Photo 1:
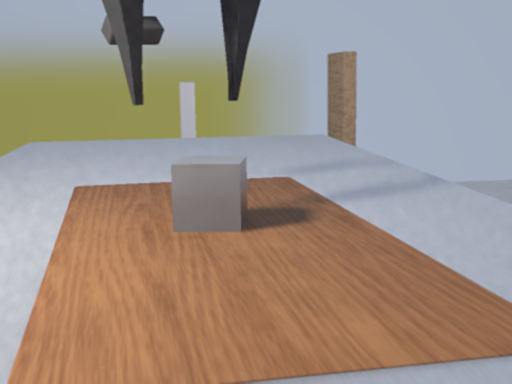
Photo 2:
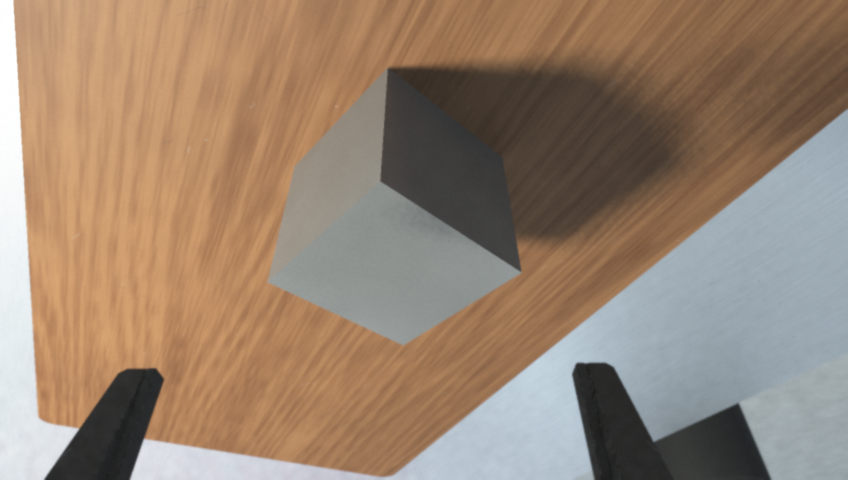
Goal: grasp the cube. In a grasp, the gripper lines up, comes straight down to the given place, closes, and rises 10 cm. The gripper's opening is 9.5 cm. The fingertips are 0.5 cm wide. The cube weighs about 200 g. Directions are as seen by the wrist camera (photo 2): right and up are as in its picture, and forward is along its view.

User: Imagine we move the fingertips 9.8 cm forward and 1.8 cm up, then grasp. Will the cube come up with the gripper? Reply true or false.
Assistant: false

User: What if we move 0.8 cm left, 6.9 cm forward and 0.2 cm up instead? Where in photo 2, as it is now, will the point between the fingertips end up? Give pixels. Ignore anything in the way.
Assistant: [364, 319]

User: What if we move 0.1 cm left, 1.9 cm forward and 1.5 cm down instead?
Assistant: [369, 409]

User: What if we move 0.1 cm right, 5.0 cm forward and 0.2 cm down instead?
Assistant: [385, 339]

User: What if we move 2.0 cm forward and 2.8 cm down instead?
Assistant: [375, 455]

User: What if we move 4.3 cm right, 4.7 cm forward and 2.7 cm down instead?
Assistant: [518, 419]

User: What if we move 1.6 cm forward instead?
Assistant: [373, 354]

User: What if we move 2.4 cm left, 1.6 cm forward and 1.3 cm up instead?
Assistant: [279, 305]
